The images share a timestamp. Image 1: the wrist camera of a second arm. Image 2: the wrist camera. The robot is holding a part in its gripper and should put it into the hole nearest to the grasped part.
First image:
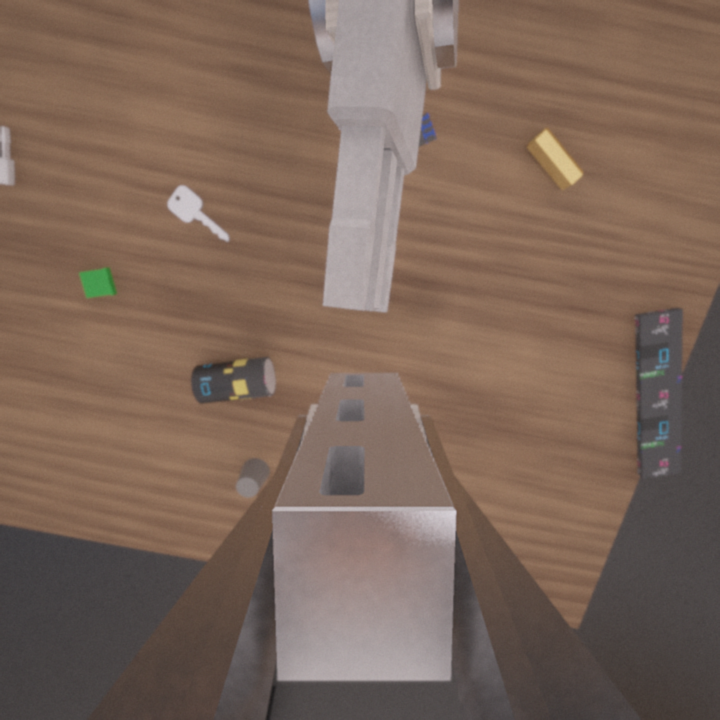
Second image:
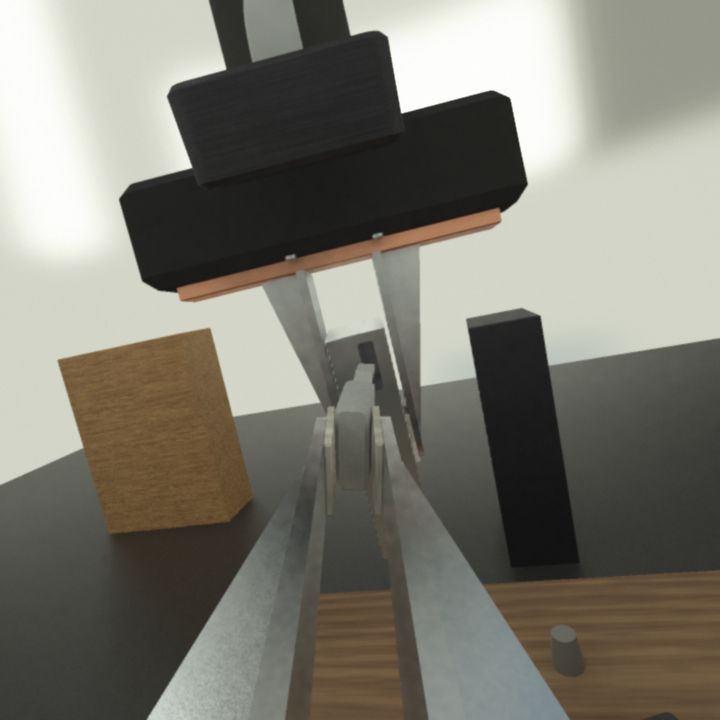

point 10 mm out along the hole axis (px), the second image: (371, 374)

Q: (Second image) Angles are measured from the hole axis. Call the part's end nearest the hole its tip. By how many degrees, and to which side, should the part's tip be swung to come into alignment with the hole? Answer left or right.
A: 6 degrees, left

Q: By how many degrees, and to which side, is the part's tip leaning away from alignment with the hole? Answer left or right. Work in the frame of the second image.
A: 6 degrees, right
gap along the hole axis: 24 mm
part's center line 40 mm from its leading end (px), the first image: (392, 15)
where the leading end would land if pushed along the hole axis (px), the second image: (365, 368)
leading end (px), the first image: (358, 309)
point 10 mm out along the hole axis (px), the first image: (344, 404)
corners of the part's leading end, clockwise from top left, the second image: (358, 363), (374, 364), (374, 412), (358, 412)

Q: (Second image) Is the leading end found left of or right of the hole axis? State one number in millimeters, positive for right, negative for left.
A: -2

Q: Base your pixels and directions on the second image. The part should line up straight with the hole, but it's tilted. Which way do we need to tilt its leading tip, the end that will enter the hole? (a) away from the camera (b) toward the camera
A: a

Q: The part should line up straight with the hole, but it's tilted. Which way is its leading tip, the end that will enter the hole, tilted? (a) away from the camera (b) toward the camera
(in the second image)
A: b
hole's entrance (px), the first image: (344, 467)
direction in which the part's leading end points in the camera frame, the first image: [-0.12, 0.99, 0.12]
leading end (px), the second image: (366, 388)
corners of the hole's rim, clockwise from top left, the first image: (329, 446), (364, 446), (364, 495), (318, 495)

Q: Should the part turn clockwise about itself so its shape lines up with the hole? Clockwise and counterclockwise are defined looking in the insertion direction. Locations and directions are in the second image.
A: no

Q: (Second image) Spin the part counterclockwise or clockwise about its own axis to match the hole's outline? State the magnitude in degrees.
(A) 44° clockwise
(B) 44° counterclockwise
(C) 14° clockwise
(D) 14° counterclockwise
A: D
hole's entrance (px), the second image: (370, 366)
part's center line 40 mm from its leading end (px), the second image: (352, 449)
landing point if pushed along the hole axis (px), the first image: (358, 467)
